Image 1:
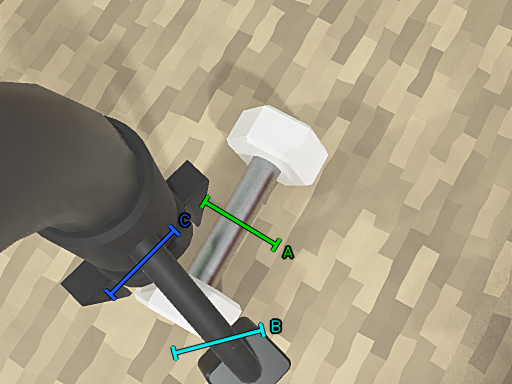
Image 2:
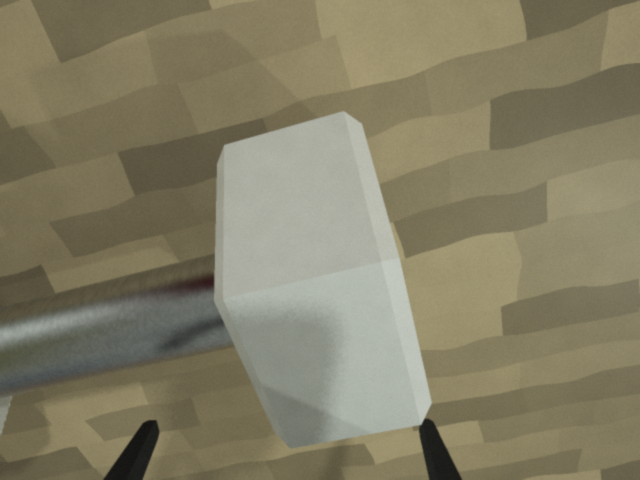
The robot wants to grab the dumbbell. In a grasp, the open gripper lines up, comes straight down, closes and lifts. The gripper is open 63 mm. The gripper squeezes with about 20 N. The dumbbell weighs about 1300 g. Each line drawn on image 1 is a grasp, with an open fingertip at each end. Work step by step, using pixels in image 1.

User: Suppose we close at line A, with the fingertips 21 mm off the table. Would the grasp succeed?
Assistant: Open fingertips: (204, 201) and (276, 244)
Way in: clear.
The fingers overlap it by 23 mm from their tips.
Width at the pads: 24 mm
Once gripped, the pads press on it head-on.
Weight: about 1300 g
Center of mass: (233, 222), 4 mm horizontally from the middle of where it's gripped
The pads can hold that.
Answer: Yes.
